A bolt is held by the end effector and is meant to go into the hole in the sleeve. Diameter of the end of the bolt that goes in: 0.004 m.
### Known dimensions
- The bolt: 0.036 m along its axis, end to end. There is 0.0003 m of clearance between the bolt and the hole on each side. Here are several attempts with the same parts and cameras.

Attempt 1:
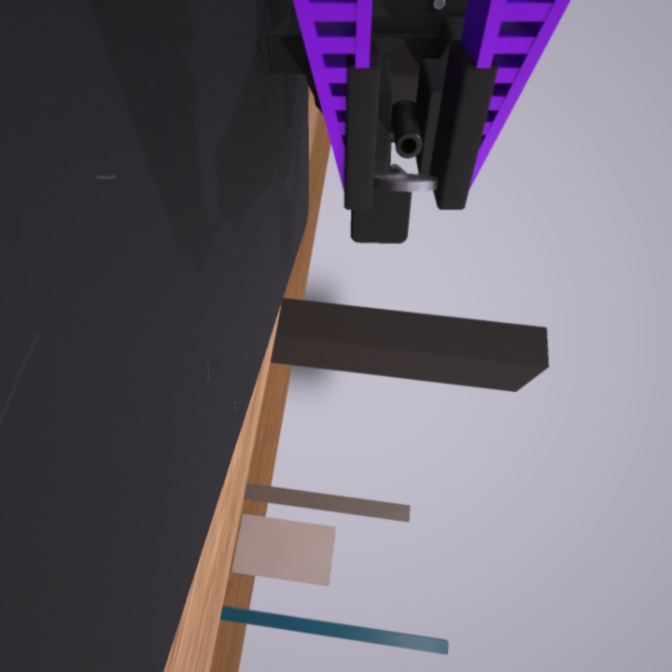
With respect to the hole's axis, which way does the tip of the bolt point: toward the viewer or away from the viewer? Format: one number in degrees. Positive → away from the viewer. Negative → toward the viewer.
+19.6

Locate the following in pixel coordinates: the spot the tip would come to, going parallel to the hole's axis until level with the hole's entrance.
(393, 169)

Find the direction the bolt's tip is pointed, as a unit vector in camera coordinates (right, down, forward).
[0.03, -0.43, 0.90]

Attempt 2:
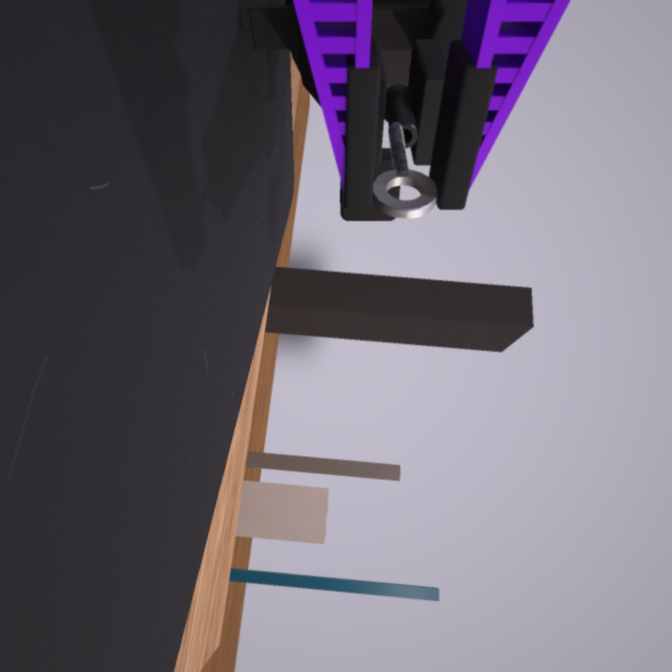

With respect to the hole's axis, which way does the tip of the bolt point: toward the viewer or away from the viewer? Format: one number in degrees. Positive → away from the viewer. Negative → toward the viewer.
-5.0

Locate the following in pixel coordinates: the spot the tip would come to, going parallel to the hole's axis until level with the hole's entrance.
(394, 128)

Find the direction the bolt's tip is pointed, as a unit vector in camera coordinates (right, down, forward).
[-0.01, -0.82, 0.57]
